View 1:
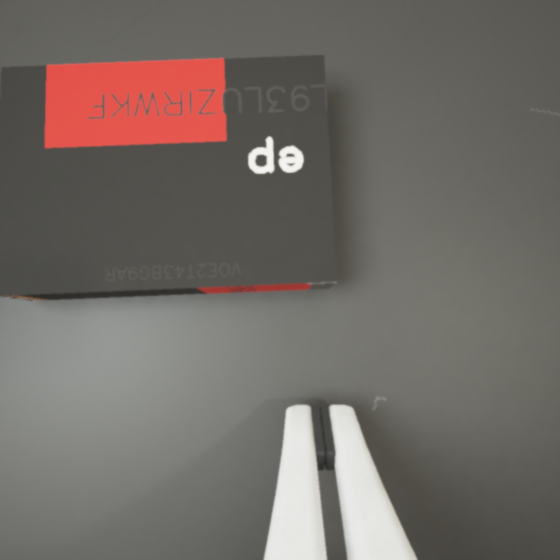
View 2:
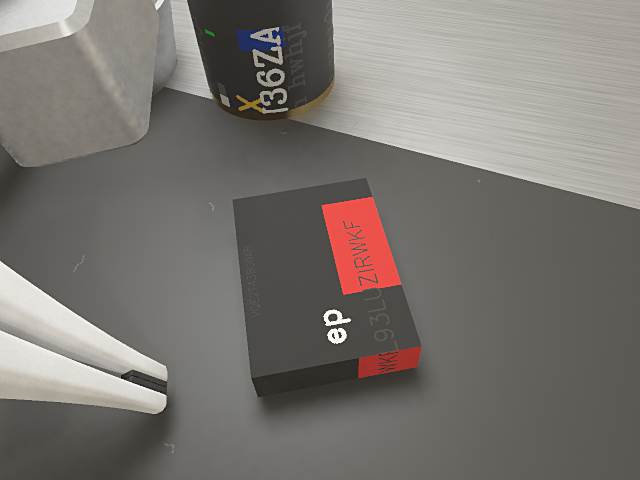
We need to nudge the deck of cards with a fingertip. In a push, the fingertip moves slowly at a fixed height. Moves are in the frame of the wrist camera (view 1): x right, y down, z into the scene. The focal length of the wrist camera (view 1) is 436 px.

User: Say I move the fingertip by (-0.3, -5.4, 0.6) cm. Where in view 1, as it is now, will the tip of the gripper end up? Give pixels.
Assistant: (307, 203)

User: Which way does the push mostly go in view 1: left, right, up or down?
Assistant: up

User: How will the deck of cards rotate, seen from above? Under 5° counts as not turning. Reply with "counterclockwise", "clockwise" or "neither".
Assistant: counterclockwise

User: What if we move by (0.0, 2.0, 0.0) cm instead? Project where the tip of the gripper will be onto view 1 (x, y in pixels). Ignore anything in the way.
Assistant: (319, 489)

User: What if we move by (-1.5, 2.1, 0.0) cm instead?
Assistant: (262, 492)

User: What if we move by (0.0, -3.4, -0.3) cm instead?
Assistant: (320, 277)

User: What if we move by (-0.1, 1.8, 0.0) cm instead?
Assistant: (316, 482)
